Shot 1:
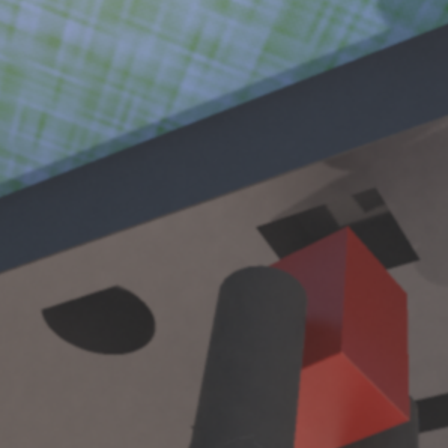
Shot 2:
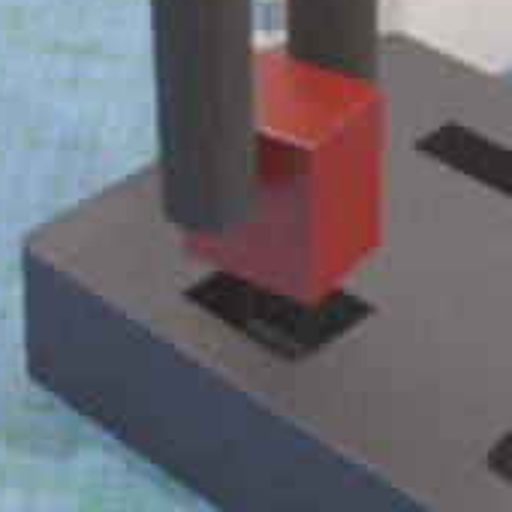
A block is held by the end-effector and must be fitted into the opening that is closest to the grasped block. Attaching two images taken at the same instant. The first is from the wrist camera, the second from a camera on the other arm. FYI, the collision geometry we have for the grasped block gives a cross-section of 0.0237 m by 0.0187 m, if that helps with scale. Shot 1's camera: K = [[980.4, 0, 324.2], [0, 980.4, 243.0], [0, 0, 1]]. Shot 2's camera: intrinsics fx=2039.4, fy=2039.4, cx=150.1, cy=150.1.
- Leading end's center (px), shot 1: [322, 287]
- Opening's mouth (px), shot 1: [338, 243]
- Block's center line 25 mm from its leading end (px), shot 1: [313, 398]
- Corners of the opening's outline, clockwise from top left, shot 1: [255, 226], [375, 187], [420, 260], [305, 293]
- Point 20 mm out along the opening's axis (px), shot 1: [329, 325]
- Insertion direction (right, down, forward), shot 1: [0.09, -0.70, 0.71]
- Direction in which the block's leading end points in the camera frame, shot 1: [0.05, -0.67, 0.74]
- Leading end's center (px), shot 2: [281, 250]
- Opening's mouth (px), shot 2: [278, 301]
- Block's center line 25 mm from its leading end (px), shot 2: [279, 111]
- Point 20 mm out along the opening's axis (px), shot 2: [283, 198]
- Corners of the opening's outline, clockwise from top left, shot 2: [178, 294], [262, 242], [378, 309], [294, 366]
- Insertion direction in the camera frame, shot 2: [0.00, 0.83, 0.56]
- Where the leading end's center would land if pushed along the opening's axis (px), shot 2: [278, 310]
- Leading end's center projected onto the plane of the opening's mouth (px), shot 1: [327, 240]
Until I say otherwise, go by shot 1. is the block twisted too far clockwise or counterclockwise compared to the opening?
counterclockwise
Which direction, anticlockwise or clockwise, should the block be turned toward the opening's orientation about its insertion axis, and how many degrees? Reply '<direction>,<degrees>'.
clockwise,7.9
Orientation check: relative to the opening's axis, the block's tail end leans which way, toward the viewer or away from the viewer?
Toward
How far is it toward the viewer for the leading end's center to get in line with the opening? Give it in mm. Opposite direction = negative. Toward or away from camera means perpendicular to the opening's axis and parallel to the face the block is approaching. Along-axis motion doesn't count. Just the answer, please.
-0.4
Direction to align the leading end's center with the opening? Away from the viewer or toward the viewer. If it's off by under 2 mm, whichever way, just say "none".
none
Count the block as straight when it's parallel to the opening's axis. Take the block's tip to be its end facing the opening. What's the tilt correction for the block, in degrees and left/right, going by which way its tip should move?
1.9° right
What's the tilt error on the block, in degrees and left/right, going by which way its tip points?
1.9° left
